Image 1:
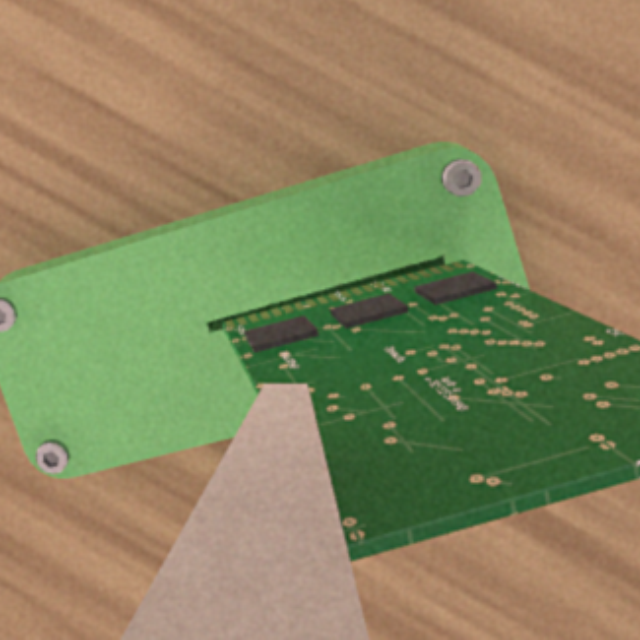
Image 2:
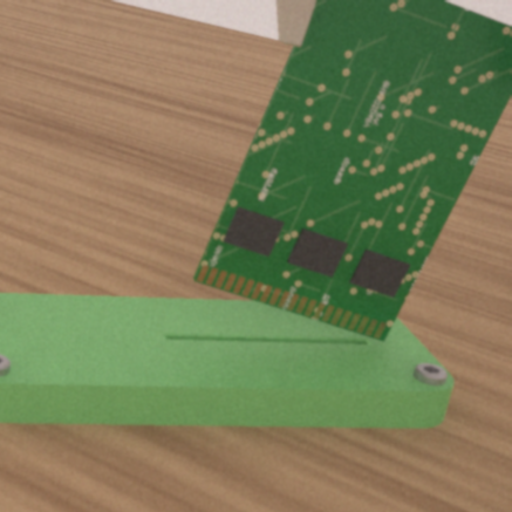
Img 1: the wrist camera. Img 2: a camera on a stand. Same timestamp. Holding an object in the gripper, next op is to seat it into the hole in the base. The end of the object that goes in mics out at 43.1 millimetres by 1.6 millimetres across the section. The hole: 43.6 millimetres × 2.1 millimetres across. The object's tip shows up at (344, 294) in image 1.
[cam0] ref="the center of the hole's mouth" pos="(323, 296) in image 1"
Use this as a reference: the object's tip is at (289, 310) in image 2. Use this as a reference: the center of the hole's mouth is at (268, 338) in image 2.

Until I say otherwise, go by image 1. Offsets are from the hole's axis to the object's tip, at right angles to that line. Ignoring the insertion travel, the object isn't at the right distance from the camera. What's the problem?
It's too close to the camera.
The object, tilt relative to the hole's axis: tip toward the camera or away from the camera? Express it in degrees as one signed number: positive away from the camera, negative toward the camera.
2
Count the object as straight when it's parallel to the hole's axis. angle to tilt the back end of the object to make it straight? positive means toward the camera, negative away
-2°
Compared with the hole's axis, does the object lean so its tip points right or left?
Left
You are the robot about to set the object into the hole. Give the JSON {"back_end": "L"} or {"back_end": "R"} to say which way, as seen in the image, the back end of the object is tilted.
{"back_end": "R"}
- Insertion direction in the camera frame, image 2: [-0.10, 0.89, 0.44]
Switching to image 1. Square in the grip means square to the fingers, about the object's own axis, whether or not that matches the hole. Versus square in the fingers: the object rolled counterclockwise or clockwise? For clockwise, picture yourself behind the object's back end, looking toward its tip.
Counterclockwise
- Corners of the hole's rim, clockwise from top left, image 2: (164, 334), (365, 339), (369, 343), (167, 338)
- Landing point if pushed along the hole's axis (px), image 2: (284, 336)
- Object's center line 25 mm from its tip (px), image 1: (401, 340)
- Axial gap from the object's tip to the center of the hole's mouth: 6 mm
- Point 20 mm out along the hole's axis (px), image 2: (286, 248)
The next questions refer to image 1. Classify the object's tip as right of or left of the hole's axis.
Right
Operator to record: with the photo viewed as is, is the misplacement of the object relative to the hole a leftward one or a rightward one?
Rightward
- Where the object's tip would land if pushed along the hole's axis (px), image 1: (342, 283)
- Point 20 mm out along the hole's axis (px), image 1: (330, 338)
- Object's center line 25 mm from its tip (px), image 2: (342, 200)
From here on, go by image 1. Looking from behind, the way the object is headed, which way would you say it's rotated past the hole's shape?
Clockwise.
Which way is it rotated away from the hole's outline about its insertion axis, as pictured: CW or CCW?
CW
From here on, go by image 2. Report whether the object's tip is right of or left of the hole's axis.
Right
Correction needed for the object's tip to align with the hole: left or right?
Left
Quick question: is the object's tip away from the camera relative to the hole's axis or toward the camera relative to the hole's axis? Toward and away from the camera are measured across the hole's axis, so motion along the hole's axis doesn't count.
Away
